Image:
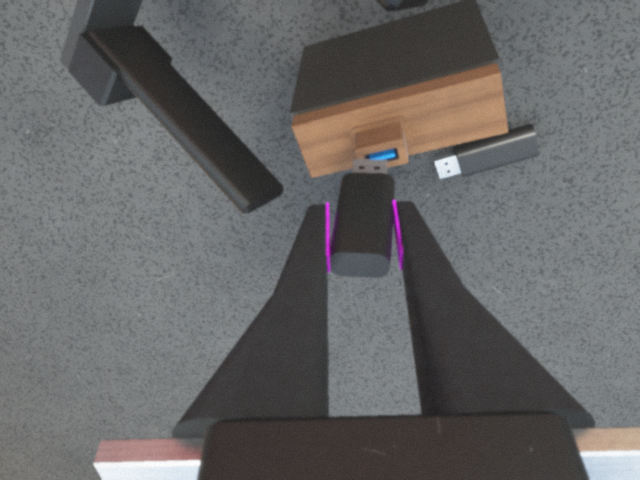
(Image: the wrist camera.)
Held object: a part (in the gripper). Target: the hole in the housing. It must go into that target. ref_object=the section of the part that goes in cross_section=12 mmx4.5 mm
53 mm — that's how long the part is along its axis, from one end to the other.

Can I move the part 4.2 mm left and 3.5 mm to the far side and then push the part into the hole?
No. That move goes the wrong way. Tilt the part's rear end 4° right, pivoting on its tip. Turn it 15° counterclockwise, as seen from its rear end. Shift the part 4.2 mm right and 3.5 mm to the far side. Then guide it straight in.
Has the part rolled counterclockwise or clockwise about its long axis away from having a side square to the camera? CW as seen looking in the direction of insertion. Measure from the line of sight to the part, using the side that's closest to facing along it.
Counterclockwise
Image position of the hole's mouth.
(381, 157)
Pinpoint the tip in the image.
(370, 164)
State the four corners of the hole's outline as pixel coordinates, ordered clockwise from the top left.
(363, 155), (396, 147), (399, 158), (367, 166)
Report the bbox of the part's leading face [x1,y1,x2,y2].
[353, 158, 387, 169]
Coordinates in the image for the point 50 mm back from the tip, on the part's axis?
(359, 259)
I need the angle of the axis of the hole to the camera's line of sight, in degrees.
32°
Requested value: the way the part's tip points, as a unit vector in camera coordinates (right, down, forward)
[0.12, -0.66, 0.74]
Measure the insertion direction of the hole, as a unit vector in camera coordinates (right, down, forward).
[0.06, -0.65, 0.75]
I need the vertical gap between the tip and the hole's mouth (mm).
10.1 mm
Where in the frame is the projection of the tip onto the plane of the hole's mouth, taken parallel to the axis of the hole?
(370, 149)
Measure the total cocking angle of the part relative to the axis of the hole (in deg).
4°
